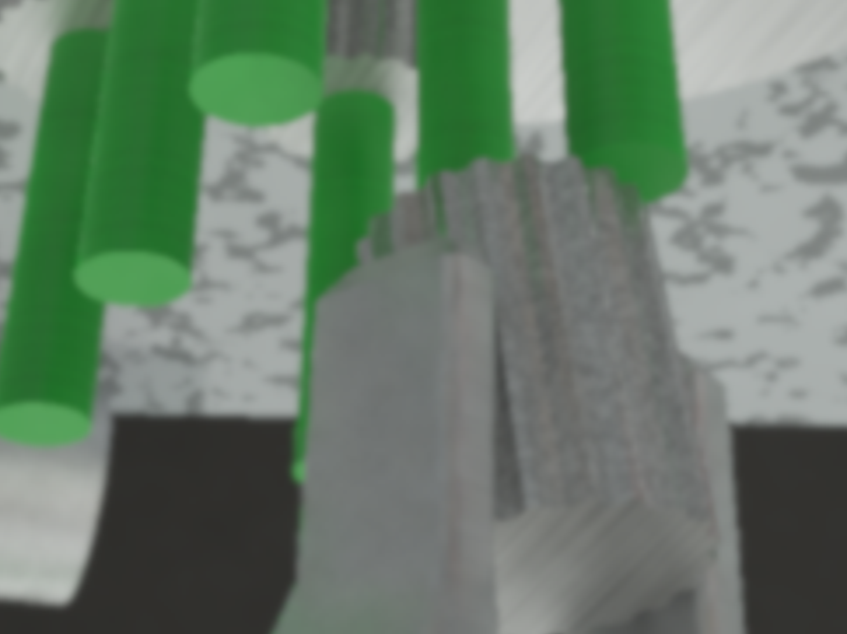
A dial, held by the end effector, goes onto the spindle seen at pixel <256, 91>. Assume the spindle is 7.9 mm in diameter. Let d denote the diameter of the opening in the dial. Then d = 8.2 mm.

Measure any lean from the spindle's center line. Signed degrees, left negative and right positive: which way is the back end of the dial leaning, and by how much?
+6°

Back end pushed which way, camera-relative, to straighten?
Away from the camera.

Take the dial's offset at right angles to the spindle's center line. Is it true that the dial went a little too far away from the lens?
Yes

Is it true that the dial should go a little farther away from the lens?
No

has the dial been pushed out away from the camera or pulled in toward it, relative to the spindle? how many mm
pushed out away from the camera, 15.2 mm

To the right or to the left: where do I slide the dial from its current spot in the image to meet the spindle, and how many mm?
To the left, 15.7 mm
